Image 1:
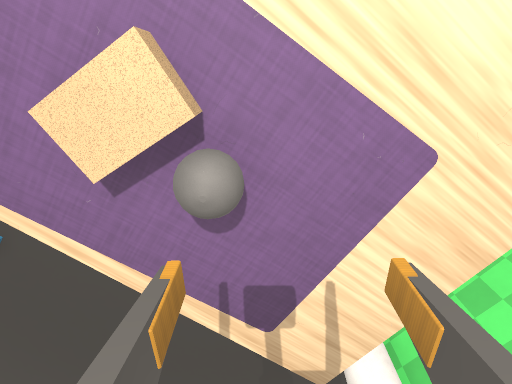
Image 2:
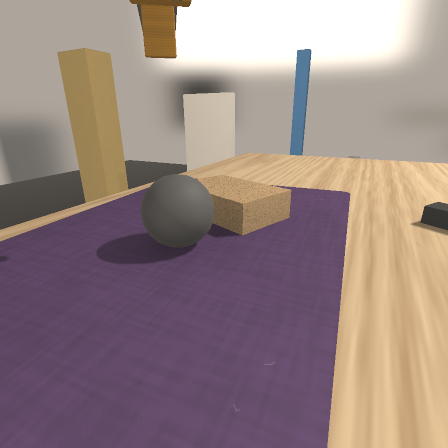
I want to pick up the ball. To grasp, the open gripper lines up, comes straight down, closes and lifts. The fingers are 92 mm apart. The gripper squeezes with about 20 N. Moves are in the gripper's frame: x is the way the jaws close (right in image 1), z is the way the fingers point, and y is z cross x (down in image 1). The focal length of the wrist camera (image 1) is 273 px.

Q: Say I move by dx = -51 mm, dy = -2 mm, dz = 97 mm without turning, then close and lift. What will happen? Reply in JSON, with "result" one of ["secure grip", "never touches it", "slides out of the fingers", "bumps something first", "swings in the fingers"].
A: {"result": "secure grip"}

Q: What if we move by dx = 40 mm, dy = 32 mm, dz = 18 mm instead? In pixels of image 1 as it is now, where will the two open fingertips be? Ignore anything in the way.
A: [269, 299] and [434, 297]

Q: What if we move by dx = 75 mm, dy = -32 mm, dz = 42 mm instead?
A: [332, 176] and [503, 173]
